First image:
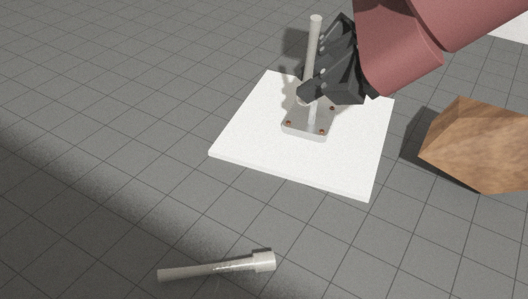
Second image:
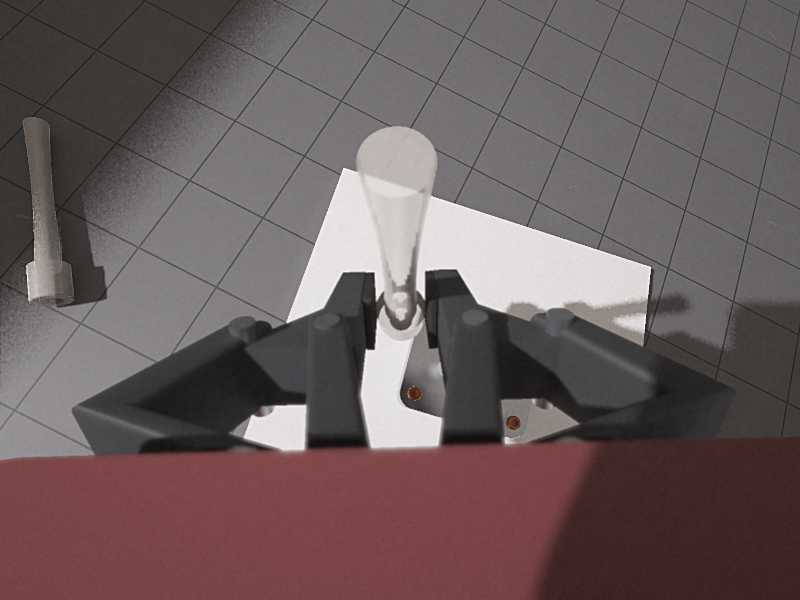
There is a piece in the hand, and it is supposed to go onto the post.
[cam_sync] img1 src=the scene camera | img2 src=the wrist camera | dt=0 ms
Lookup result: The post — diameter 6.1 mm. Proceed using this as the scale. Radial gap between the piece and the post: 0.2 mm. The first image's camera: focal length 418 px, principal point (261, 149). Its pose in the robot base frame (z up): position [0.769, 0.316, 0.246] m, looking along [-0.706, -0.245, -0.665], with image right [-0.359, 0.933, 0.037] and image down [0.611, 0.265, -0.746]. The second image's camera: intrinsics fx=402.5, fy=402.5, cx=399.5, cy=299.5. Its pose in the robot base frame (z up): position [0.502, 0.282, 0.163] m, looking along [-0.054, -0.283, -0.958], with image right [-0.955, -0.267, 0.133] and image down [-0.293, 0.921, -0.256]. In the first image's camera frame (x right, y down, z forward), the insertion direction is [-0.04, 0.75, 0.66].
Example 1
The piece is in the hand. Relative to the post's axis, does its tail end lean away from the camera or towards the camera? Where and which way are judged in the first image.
towards

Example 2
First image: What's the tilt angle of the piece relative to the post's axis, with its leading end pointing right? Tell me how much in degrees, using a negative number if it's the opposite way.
-1

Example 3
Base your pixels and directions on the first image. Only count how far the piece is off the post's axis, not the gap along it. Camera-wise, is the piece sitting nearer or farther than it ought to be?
nearer

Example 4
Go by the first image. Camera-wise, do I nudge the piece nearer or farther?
farther
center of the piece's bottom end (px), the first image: (304, 100)
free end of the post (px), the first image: (314, 98)
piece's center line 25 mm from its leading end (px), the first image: (307, 76)
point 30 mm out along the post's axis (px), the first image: (319, 68)
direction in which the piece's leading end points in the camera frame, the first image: [-0.03, 0.65, 0.76]
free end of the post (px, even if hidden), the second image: (465, 360)
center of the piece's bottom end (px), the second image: (401, 319)
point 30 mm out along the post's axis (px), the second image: (502, 346)
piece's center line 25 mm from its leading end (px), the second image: (400, 295)
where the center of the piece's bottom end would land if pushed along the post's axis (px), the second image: (395, 327)
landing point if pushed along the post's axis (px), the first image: (302, 112)

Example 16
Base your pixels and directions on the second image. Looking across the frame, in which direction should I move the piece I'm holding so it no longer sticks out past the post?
To the right.

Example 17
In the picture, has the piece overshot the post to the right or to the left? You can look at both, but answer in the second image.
It has overshot to the left.

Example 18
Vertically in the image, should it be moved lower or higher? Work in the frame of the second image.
Lower

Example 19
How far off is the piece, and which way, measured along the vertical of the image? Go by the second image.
9.9 mm toward the top
